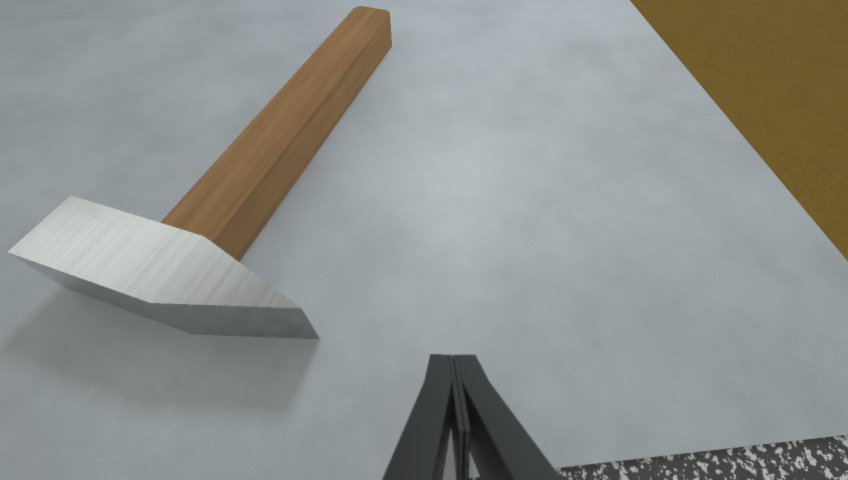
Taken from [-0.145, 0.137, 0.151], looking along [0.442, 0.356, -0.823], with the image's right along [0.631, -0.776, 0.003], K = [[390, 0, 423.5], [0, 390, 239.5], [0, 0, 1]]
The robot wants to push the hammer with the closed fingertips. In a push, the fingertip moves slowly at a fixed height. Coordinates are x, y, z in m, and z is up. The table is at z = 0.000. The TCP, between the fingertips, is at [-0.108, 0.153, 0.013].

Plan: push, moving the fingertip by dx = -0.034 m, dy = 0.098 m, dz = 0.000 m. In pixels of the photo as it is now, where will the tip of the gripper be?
[204, 284]

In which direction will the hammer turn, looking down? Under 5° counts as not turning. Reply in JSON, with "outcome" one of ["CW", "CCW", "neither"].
{"outcome": "CW"}
